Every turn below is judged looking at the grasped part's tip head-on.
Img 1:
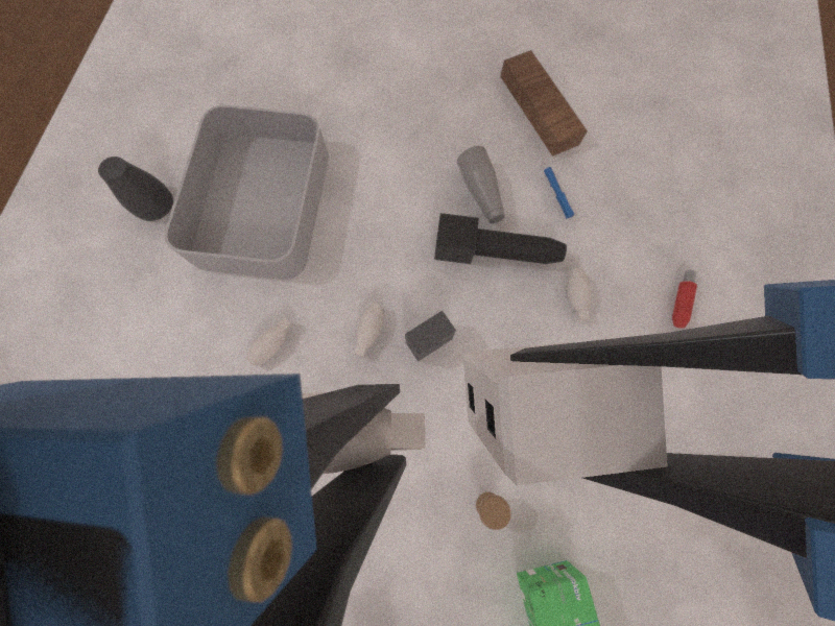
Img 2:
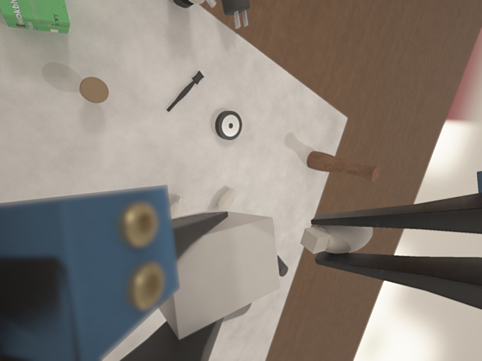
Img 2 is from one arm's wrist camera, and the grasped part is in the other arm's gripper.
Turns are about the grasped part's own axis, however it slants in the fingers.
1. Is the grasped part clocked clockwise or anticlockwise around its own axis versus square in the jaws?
clockwise
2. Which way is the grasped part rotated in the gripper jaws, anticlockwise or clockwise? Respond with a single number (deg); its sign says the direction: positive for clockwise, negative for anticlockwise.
24
